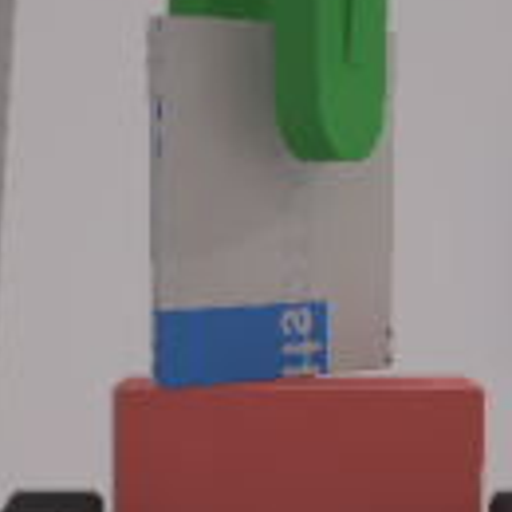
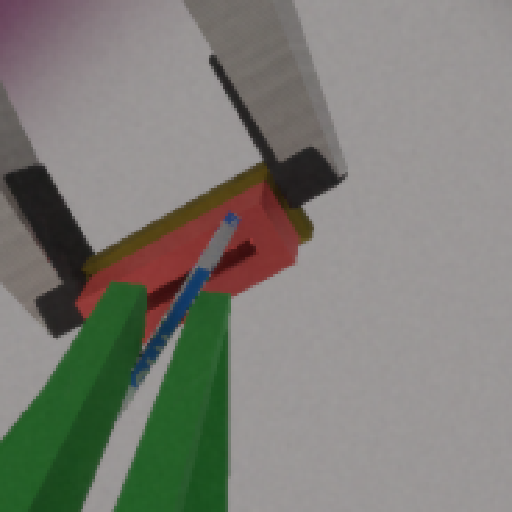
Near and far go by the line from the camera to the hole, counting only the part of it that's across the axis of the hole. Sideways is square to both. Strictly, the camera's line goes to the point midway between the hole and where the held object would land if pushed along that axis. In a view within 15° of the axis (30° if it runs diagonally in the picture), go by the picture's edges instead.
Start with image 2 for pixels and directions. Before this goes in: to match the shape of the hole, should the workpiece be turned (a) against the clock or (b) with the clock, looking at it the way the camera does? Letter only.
b
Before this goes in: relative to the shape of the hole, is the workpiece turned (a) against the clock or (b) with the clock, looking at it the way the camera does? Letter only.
a
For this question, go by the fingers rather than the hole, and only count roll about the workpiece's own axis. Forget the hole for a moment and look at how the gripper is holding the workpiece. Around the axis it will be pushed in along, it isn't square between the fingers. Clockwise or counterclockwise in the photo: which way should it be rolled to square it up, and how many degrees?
counterclockwise, 26 degrees
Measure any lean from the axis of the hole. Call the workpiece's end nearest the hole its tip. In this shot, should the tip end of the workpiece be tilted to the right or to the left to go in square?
It should be tilted to the left.
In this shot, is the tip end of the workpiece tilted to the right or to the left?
It's tilted to the right.
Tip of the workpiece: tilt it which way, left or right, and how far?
3° to the left
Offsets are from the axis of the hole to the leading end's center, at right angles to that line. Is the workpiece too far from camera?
No
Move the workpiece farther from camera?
Yes
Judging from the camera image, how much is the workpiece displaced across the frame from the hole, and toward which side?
1.2 mm toward the right
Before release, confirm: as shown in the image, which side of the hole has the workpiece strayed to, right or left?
Right
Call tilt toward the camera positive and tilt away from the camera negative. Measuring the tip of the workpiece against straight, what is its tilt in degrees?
-2°
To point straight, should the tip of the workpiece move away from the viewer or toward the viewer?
toward
